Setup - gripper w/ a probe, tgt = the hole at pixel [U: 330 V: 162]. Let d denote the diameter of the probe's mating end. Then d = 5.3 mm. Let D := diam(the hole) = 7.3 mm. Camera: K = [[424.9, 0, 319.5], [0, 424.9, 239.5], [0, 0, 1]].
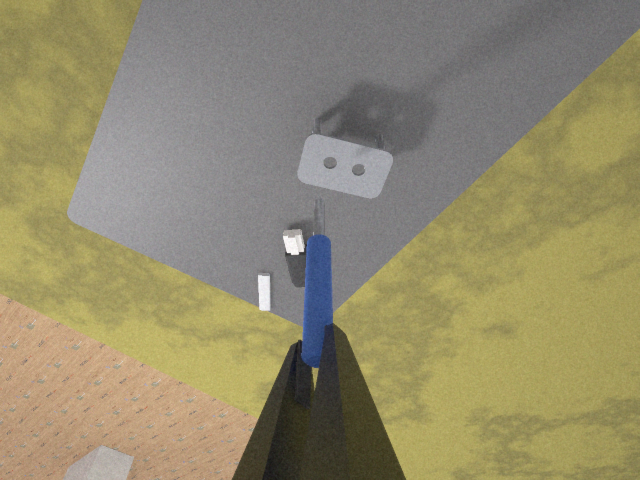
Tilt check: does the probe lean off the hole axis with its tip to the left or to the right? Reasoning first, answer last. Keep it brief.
Tip at (319, 195)
50 mm back along its center line: (318, 258)
If it were straight, that would be at (315, 260)
The difference has a component of 3.6 px to the right
At about 2.39 px/mm, that's 3.6 / 2.39 = 1.5 mm
Its tail end leans asin(1.5 / 50) = 2° that way, so its tip points to the left
So: left
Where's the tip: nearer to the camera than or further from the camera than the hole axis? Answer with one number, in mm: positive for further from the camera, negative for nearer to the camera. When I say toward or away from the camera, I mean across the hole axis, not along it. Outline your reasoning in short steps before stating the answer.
Tip at (319, 195), hole at (330, 162)
Gap along the axis ≈ 18.6 mm
Pushed straight in, it lands at (320, 176)
Its miss has a component of 13.7 px further from the camera
Scale that way ≈ 1.63 px/mm
Offset = 13.7 / 1.63 = 8.4 mm
So: +8.4
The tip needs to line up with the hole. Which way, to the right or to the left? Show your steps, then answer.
Tip at (319, 195), hole at (330, 162)
Gap along the axis ≈ 18.6 mm
Pushed straight in, it lands at (320, 176)
Its miss has a component of 8.6 px to the left
Scale that way ≈ 1.86 px/mm
Offset = 8.6 / 1.86 = 4.6 mm
So: right
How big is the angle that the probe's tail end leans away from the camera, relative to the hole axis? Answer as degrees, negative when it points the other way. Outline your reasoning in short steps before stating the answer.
If it were straight, the probe would be seen about 33° from end-on
It's seen about 32° from end-on
Its tail end leans 33 - 32 = 1° nearer to the camera, so its tip points further from the camera
So: -1
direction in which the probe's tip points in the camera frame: [0.00, -0.61, 0.79]
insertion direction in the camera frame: [0.04, -0.63, 0.77]
